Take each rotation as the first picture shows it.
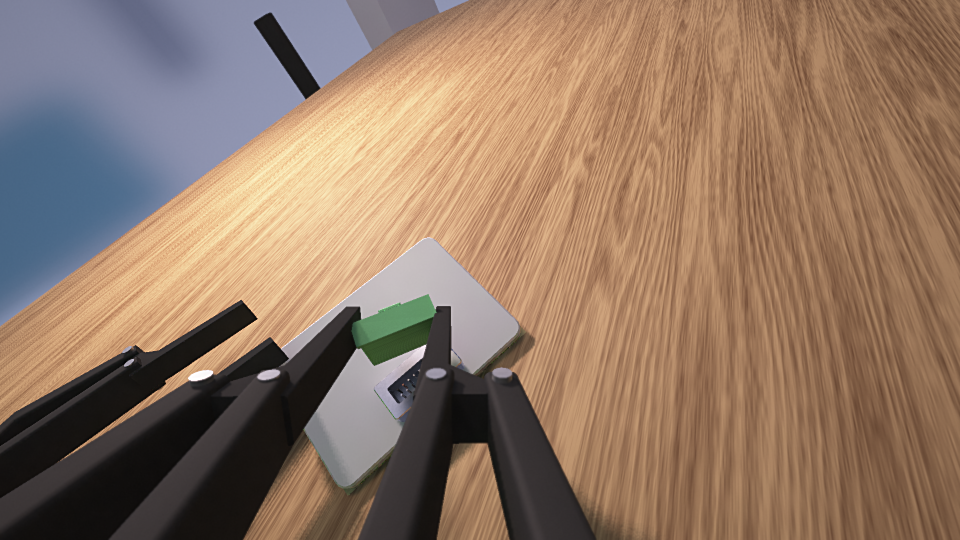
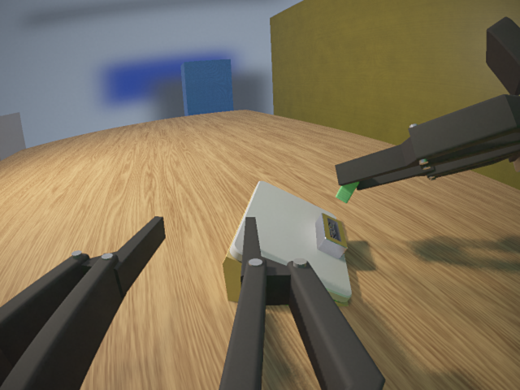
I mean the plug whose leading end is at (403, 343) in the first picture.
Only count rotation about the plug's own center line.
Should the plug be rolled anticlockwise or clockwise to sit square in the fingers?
clockwise
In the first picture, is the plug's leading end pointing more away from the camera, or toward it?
away
